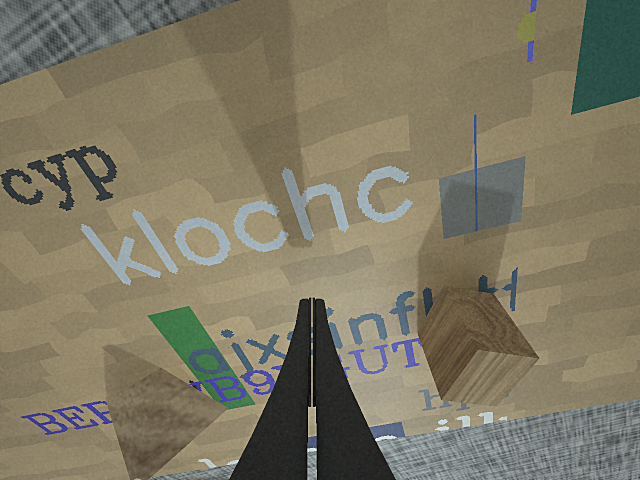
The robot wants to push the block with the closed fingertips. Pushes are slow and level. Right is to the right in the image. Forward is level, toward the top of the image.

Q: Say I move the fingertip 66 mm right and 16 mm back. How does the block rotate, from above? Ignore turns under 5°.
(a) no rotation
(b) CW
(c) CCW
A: b

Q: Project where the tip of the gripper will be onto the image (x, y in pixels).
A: (486, 331)

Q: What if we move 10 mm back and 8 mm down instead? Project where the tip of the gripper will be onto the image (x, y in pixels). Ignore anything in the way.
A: (312, 307)
